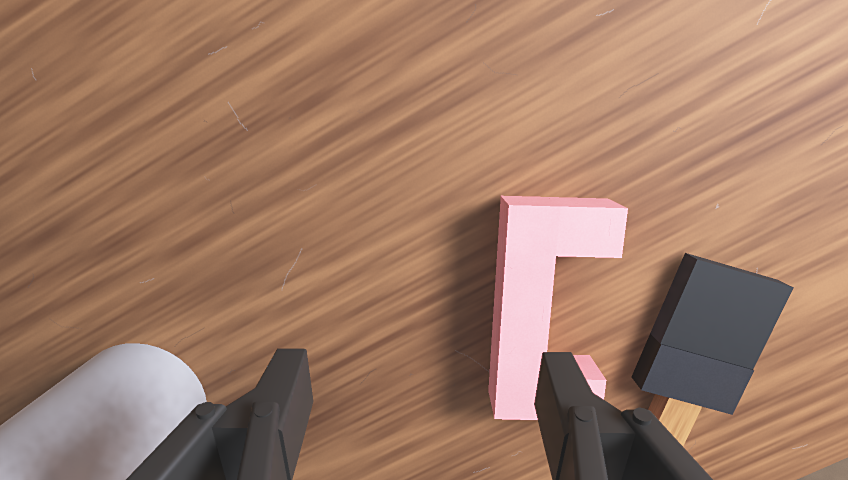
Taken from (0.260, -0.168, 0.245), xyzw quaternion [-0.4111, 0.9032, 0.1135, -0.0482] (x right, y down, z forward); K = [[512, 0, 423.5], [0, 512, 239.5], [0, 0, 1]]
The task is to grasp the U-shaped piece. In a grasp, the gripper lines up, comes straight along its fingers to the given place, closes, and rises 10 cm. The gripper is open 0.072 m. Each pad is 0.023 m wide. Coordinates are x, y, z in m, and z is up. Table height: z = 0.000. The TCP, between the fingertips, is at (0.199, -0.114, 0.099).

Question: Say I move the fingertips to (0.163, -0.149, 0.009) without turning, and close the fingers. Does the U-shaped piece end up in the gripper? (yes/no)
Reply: yes

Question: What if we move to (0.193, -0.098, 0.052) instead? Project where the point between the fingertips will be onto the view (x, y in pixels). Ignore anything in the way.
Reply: (405, 354)

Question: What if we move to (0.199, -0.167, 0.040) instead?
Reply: (523, 228)

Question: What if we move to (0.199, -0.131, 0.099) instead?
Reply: (465, 345)

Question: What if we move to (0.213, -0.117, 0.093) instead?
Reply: (403, 334)

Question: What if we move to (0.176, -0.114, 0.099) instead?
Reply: (470, 426)

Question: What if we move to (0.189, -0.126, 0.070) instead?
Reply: (467, 337)

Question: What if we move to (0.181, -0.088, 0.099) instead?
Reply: (401, 460)

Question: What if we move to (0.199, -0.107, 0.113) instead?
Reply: (405, 417)
